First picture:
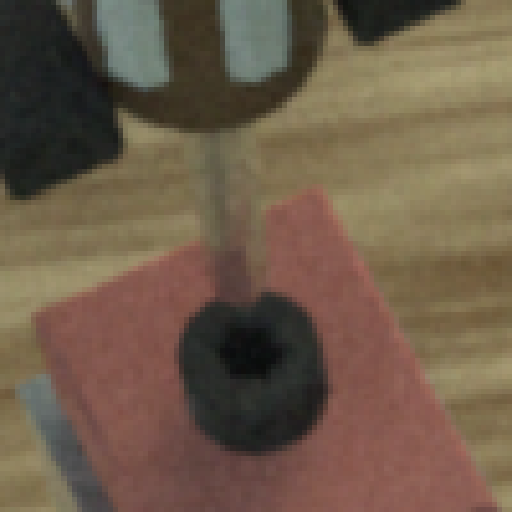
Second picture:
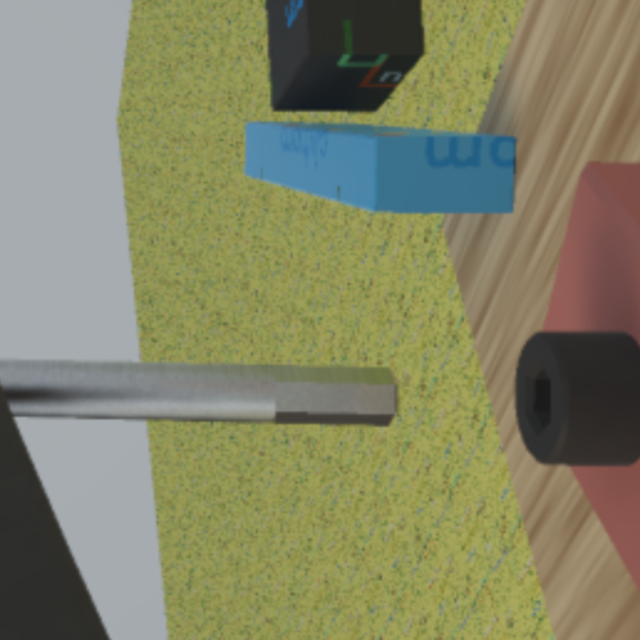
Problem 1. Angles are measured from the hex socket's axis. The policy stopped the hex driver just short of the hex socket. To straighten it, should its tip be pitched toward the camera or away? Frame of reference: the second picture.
Its tip should be pitched away from the camera.
